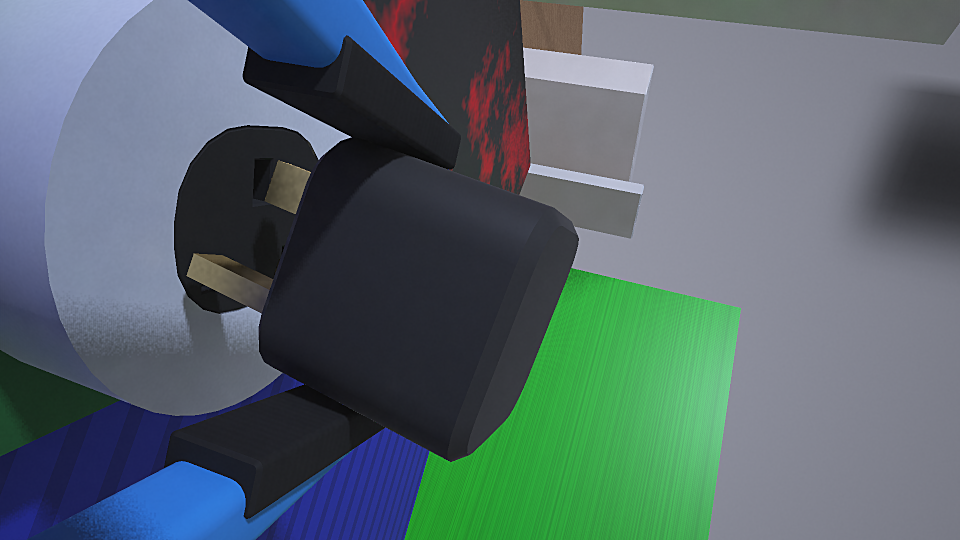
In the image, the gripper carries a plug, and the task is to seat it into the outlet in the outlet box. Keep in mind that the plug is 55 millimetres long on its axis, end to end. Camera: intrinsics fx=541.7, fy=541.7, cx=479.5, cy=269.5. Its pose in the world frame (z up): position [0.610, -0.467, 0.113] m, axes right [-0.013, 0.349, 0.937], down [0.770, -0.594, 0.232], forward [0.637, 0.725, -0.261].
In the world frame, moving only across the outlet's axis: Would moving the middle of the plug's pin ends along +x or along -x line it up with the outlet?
+x
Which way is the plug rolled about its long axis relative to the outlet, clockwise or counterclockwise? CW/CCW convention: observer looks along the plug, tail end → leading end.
Clockwise
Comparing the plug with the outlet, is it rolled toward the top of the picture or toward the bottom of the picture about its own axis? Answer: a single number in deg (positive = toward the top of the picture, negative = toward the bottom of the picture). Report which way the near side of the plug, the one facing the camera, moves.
13
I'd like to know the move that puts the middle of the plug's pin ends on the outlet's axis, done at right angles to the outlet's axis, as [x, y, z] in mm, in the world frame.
[3.5, 3.7, 0.0]
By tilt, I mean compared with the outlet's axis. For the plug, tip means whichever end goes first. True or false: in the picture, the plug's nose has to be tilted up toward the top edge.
False
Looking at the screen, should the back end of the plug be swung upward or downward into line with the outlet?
upward
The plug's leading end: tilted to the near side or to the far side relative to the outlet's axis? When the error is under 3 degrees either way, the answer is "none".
none
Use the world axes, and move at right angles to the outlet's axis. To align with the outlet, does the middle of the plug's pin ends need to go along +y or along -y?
+y
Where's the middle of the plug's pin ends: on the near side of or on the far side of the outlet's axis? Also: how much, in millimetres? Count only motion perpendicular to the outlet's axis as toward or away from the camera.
Near side, 5 mm
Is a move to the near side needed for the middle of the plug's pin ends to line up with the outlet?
No
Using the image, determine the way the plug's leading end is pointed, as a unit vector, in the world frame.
[-0.09, 0.11, -0.99]
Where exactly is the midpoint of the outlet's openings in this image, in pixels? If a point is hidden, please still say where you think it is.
(261, 219)
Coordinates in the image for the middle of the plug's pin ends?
(263, 219)
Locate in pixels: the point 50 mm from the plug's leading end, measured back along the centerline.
(500, 322)
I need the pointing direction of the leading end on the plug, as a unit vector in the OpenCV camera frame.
[-0.89, -0.36, 0.28]
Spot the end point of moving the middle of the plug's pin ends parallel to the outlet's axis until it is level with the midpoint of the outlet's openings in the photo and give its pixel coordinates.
(244, 214)
